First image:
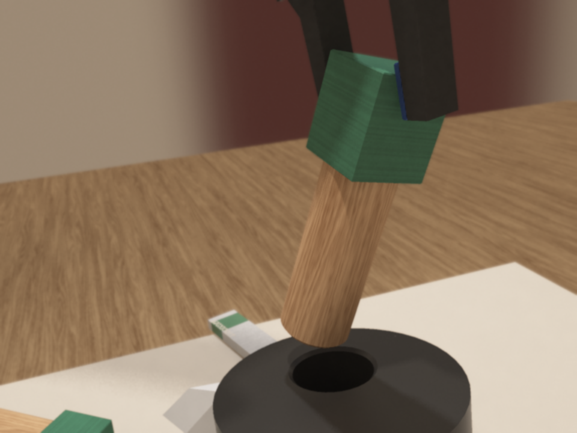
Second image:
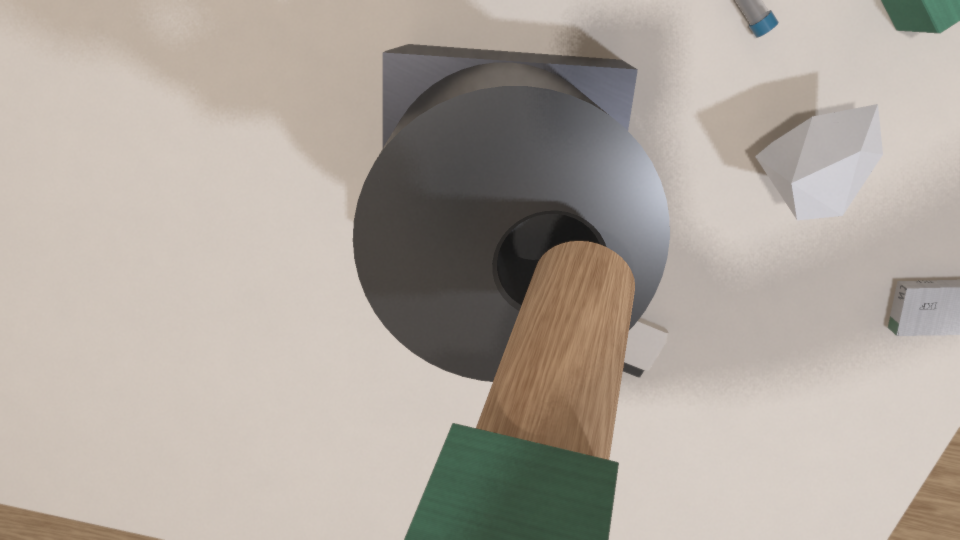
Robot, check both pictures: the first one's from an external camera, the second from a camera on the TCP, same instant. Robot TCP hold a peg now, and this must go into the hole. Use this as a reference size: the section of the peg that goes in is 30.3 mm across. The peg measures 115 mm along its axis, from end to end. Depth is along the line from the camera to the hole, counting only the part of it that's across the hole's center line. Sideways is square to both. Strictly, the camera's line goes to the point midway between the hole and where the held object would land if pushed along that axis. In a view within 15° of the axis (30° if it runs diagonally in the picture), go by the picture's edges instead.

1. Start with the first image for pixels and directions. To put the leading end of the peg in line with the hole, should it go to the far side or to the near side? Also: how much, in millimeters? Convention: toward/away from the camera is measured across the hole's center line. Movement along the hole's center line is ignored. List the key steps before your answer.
The first image: tip at (313, 329), hole at (332, 367)
The second image: tip at (584, 279), hole at (550, 266)
Let g be the gap along the axis, d the offset away from the first image's camera, and s the offset to the right in the first image
s ≈ -6.4 mm
In the first image it looks 16.8 mm out along the axis: 0.87 g + 0.49 d + 0.01 s = 16.8
In the second image it looks 8.8 mm across the axis (right is positive): 0.66 d - 0.75 s = 8.8
Solving: g = 16.0 mm, d = 6.1 mm
Answer: Near side, 6.1 mm
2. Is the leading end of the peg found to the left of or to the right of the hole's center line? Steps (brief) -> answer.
Tip at (313, 329), hole at (332, 367)
Gap along the axis ≈ 16.0 mm
Pushed straight in, it lands at (317, 362)
Its miss has a component of 14.8 px left
Scale that way ≈ 2.3 px/mm
Offset = 14.8 / 2.3 = 6.4 mm
Answer: Left
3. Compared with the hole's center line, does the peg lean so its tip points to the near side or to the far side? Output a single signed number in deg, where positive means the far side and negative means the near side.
8
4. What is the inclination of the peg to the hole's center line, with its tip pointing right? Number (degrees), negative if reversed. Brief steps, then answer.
Tip at (313, 329)
50 mm back along its center line: (344, 226)
If it were straight, that would be at (301, 218)
The difference has a component of 41.7 px right
At about 2.47 px/mm, that's 41.7 / 2.47 = 16.9 mm
Its rear end leans asin(16.9 / 50) = 20° that way, so its tip points left
Answer: -20
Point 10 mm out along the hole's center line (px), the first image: (330, 346)
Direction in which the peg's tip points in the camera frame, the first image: [-0.23, 0.89, 0.38]
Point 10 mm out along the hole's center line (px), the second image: (554, 278)
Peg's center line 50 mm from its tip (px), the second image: (553, 399)
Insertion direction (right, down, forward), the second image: [-0.01, -0.40, 0.92]
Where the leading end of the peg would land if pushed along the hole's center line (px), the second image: (576, 259)
